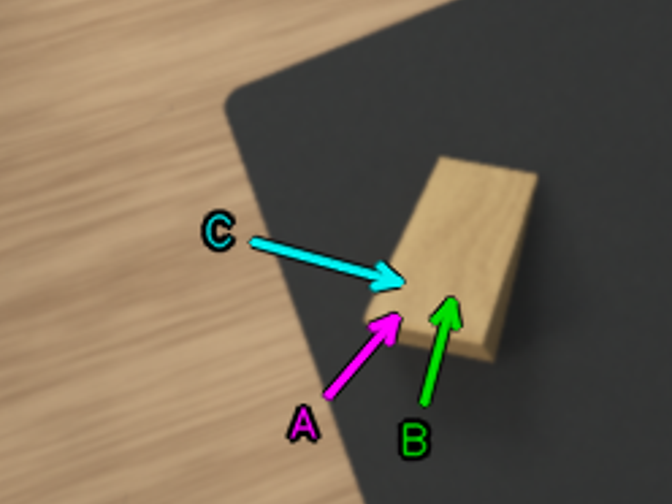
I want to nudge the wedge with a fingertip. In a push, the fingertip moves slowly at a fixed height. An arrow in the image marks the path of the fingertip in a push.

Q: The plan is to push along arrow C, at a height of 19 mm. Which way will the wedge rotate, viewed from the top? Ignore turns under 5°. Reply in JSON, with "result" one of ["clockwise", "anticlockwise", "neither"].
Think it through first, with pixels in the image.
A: The push goes from [254, 242] to [398, 282].
In the image, it goes mostly right.
The center of mass is at [454, 272]. Projected to the push's height, it's at [450, 265].
The push's line passes below the center of mass.
Pushing right, below the center of mass, turns it counterclockwise.
Answer: {"result": "anticlockwise"}
